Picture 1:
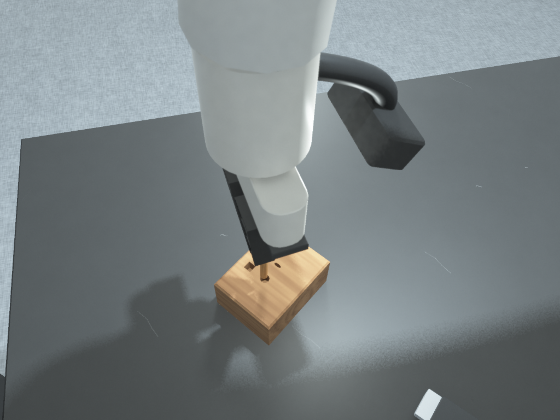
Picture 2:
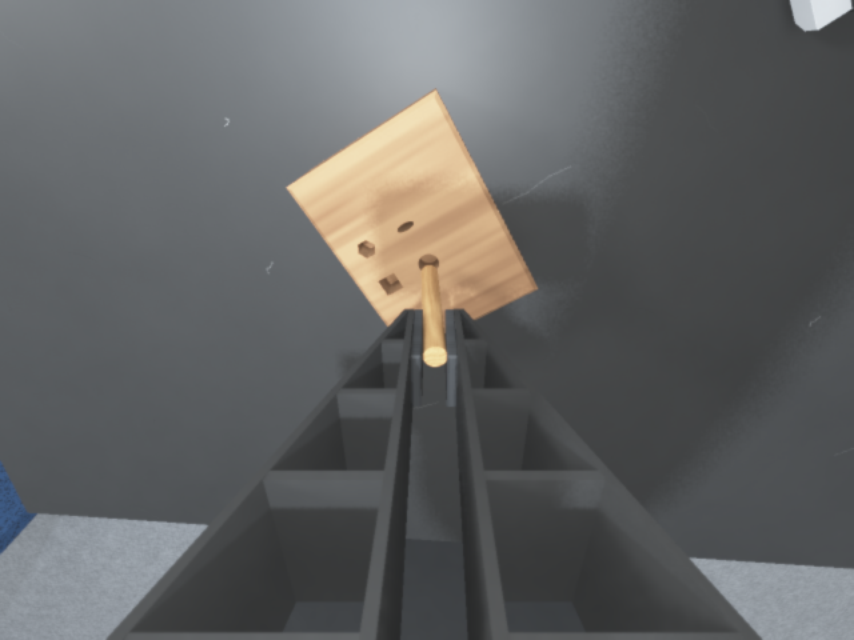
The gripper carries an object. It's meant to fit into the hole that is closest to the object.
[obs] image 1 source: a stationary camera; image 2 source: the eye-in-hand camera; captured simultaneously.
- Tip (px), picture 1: (263, 275)
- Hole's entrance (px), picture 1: (264, 278)
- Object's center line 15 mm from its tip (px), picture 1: (263, 267)
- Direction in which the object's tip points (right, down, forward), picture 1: [-0.03, 0.54, 0.84]
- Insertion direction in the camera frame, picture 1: [-0.02, 0.57, 0.82]
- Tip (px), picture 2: (429, 272)
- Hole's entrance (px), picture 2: (428, 263)
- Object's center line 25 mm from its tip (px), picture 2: (431, 304)
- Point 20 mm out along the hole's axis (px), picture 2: (428, 286)
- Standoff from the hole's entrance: 6.6 mm
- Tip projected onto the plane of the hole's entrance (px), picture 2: (429, 266)
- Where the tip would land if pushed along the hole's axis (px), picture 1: (263, 279)
